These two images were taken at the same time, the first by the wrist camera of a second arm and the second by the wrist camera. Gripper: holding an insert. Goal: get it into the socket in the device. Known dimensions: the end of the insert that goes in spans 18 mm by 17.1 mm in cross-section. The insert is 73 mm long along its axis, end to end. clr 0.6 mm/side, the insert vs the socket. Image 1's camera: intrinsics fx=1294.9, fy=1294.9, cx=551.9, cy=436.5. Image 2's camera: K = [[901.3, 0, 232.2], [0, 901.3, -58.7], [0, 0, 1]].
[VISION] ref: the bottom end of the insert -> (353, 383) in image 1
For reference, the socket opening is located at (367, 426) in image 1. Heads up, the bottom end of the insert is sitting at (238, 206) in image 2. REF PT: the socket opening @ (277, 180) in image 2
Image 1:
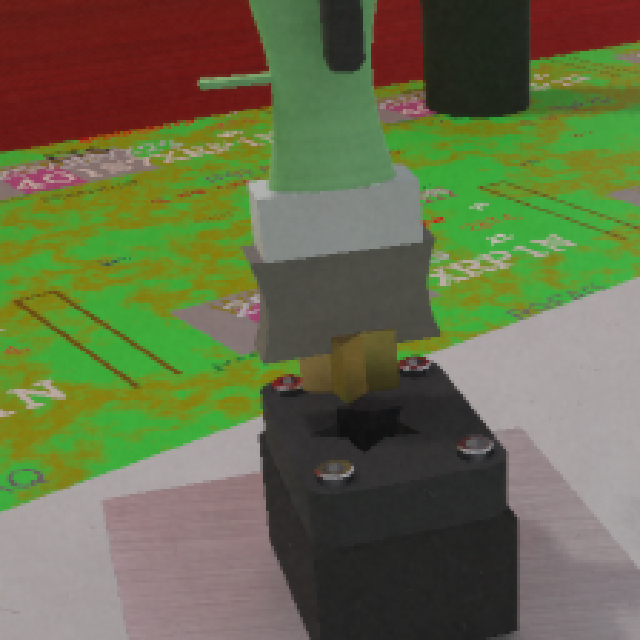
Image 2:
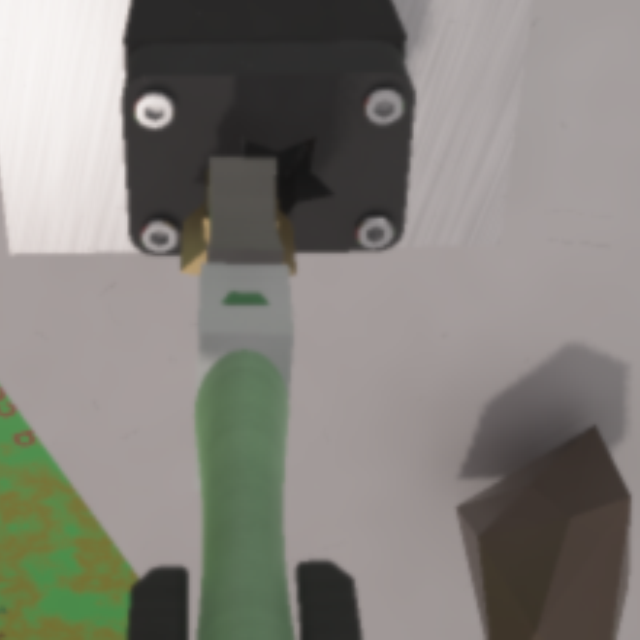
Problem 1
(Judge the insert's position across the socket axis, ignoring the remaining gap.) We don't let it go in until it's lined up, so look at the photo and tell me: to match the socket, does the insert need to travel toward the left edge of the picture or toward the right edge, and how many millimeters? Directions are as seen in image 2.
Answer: Toward the right edge, 7 mm

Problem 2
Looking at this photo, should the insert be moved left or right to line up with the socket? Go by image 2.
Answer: It should be moved right.

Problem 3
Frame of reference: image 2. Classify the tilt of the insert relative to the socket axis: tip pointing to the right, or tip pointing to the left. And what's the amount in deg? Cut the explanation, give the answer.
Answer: 1 degree right

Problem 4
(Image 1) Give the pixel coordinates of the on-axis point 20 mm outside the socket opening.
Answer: (361, 326)

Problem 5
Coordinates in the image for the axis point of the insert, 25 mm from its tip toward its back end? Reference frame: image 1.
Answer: (340, 256)

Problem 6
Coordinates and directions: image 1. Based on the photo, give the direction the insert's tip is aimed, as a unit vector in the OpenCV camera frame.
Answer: [0.02, 0.89, 0.46]

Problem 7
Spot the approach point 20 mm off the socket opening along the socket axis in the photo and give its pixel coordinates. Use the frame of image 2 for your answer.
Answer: (286, 264)

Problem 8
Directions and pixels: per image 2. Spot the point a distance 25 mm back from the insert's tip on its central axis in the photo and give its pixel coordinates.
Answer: (240, 328)

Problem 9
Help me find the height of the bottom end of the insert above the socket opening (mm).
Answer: 6

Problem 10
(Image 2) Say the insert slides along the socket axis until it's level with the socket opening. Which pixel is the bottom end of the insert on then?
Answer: (237, 184)

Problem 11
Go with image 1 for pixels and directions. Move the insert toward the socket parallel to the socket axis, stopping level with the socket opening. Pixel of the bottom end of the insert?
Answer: (354, 411)
